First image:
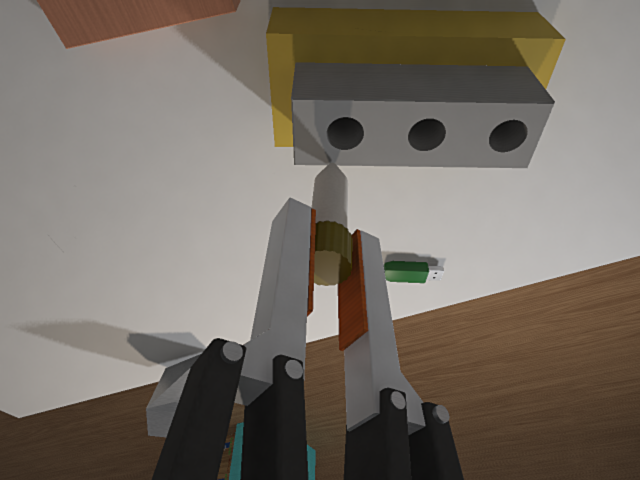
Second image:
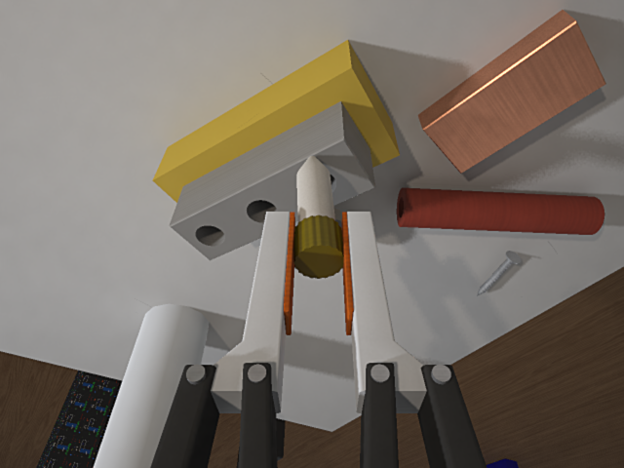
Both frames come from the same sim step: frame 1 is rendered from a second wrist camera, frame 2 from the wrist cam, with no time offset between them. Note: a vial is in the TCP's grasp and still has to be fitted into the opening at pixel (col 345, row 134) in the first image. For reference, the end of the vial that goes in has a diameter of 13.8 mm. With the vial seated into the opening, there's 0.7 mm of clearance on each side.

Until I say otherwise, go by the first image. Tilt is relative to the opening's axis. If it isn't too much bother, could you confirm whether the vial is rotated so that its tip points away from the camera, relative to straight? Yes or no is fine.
Yes
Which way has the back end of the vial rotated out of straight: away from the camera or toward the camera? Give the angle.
Toward the camera, 2°
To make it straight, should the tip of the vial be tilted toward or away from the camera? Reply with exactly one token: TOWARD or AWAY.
TOWARD
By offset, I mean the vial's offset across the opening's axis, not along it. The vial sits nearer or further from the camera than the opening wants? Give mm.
Further, 14.5 mm.
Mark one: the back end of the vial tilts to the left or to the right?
left
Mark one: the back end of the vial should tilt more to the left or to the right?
right
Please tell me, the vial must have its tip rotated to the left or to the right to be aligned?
To the left.
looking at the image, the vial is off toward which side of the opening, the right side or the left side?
the left side
